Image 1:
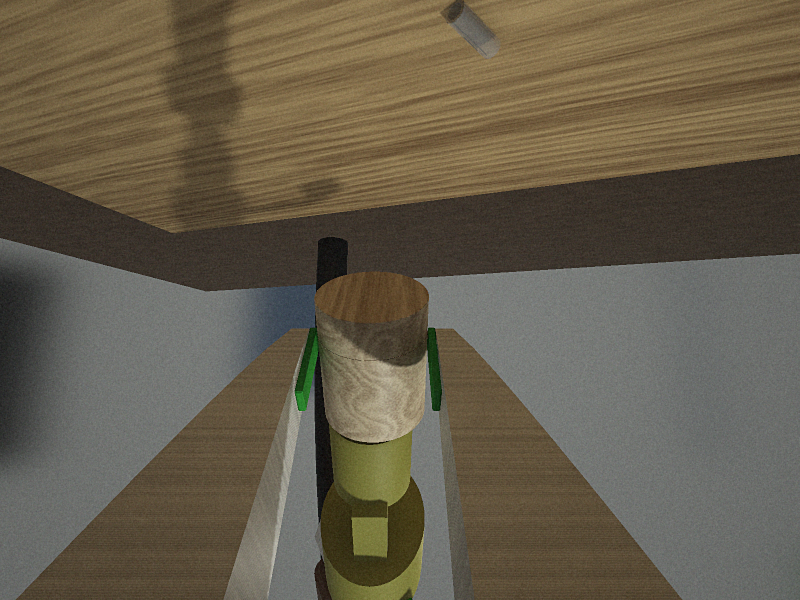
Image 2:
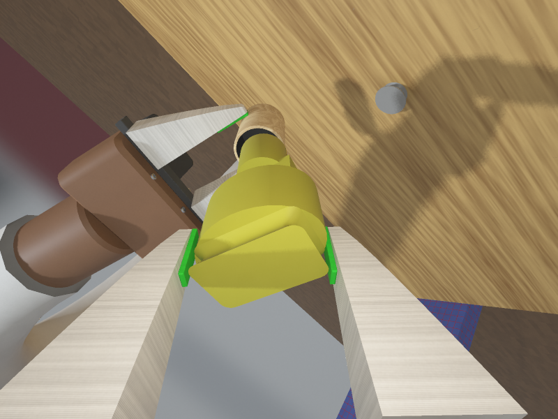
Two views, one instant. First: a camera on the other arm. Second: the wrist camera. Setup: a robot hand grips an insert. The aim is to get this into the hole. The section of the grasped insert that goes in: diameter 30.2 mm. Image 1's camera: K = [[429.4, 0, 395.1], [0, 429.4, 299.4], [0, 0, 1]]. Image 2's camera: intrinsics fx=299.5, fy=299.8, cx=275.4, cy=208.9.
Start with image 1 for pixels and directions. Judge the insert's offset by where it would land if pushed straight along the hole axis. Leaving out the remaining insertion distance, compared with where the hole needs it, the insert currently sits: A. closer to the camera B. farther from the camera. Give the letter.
B
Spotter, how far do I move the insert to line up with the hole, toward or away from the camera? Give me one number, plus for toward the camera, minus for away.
+3.3 mm
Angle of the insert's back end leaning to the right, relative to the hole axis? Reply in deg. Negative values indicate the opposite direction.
-1
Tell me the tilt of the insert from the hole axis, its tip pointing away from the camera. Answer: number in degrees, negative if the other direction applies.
-2
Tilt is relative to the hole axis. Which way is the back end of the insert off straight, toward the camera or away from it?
Away from the camera, by 2°.
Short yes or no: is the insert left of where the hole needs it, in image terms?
Yes
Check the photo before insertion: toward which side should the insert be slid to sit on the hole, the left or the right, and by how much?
The right, 1.5 mm
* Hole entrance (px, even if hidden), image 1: (375, 406)
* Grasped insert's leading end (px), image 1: (370, 413)
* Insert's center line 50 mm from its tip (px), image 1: (372, 502)
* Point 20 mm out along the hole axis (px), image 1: (376, 448)
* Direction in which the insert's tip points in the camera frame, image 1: [0.01, -0.87, -0.49]
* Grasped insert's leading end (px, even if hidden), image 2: (263, 154)
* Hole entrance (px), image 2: (259, 150)
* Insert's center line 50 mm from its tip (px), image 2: (261, 198)
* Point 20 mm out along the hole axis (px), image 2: (256, 164)
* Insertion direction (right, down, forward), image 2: [0.03, -0.61, 0.79]
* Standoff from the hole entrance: 6.1 mm
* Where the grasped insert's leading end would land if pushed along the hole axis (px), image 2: (264, 150)
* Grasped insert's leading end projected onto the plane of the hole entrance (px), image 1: (370, 400)
